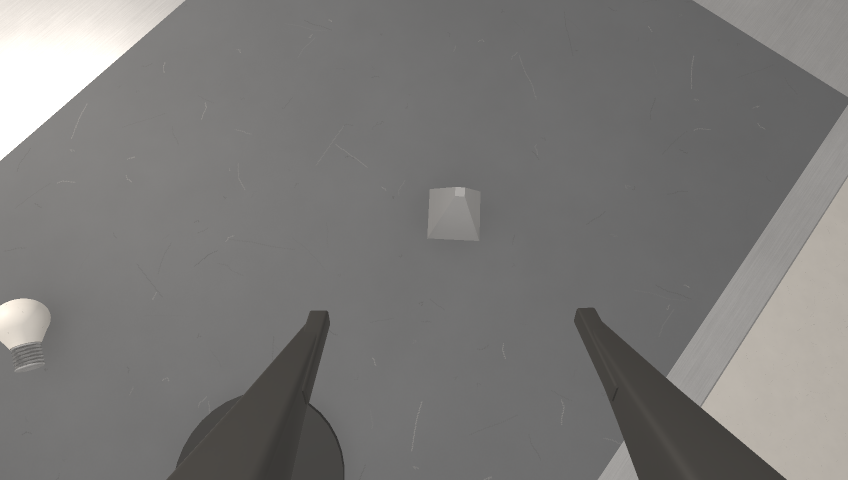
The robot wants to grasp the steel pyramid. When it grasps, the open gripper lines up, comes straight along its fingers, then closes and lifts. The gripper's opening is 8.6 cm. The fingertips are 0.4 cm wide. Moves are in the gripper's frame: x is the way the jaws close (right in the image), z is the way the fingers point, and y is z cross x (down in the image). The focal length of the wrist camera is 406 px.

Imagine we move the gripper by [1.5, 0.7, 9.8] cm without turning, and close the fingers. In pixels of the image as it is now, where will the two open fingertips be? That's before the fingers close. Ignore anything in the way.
[390, 207] and [542, 205]

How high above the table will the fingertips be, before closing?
1.4 cm

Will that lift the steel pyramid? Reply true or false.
true

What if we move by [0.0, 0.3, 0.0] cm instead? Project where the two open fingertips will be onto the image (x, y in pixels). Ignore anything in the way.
[330, 322] and [573, 320]

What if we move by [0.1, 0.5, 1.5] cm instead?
[341, 299] and [562, 297]

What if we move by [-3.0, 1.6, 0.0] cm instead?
[254, 351] and [485, 348]

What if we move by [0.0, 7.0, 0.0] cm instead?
[350, 436] and [544, 433]

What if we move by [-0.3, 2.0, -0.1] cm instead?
[326, 358] and [556, 355]

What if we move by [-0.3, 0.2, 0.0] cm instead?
[323, 321] and [566, 319]

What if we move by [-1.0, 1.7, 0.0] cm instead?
[308, 352] and [538, 349]

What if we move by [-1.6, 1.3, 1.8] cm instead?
[302, 310] and [514, 308]
